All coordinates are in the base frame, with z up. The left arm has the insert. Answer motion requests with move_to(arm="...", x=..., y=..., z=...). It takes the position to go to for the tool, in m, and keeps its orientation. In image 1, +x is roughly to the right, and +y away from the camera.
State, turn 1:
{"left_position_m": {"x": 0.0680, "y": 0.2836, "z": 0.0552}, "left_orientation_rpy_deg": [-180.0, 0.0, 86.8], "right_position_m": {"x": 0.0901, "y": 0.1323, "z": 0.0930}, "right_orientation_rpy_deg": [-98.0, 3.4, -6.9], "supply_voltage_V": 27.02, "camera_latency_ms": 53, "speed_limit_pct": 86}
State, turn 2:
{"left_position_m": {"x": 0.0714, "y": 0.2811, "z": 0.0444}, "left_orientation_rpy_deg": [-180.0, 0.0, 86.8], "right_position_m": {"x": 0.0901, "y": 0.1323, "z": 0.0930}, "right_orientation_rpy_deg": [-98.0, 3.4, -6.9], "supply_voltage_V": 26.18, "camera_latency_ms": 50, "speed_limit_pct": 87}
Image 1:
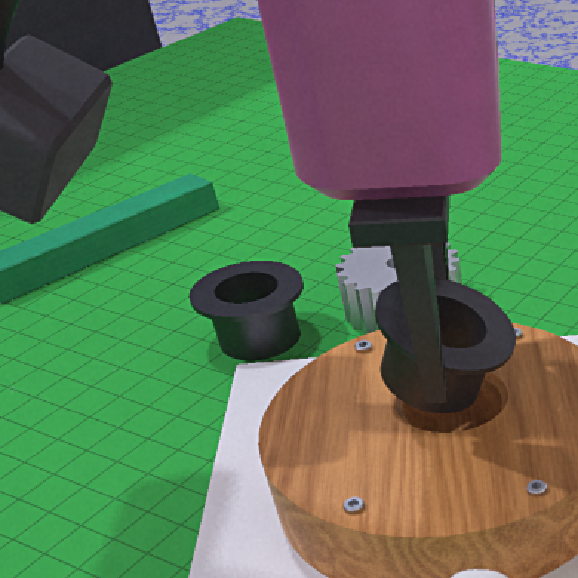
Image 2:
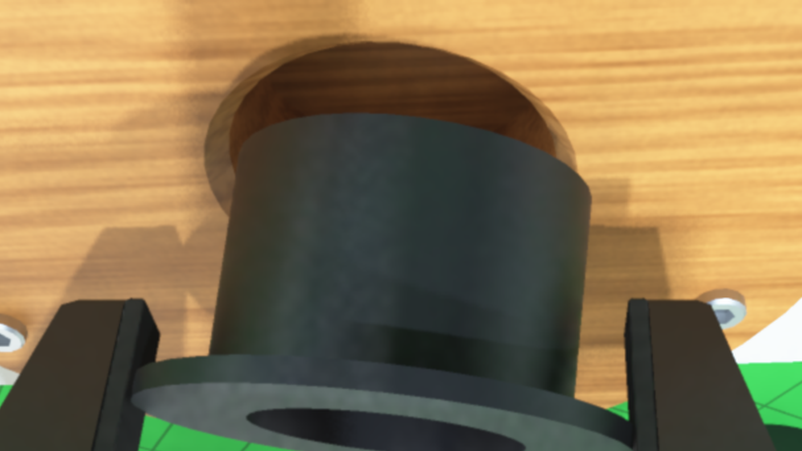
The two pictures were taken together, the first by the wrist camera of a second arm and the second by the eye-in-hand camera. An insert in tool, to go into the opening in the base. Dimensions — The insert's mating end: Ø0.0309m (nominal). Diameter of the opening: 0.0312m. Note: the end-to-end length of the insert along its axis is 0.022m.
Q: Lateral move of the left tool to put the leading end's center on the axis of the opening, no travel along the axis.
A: move_to(arm="left", x=0.0772, y=0.2778, z=0.0444)
